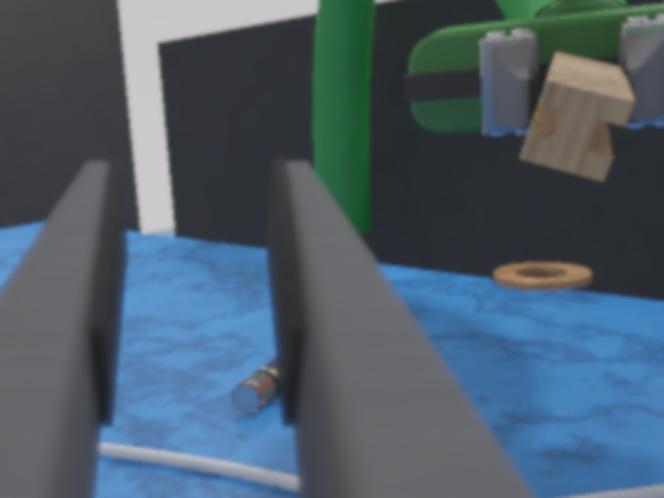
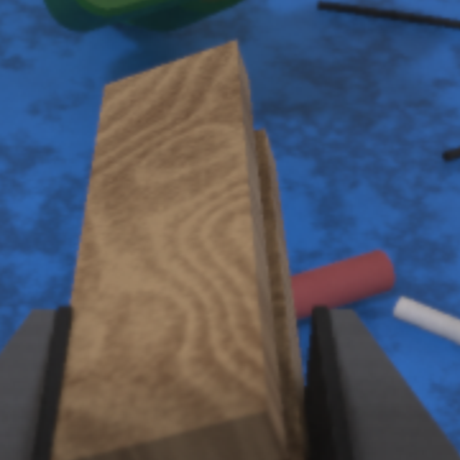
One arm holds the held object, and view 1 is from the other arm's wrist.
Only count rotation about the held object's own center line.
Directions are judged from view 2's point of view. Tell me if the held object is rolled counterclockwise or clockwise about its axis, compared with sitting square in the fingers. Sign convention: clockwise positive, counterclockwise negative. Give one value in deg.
-19
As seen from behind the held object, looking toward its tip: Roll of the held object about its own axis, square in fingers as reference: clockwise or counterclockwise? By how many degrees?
counterclockwise, 19 deg
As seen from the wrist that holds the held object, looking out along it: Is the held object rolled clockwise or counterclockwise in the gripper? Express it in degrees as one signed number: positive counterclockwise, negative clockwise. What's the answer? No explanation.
19
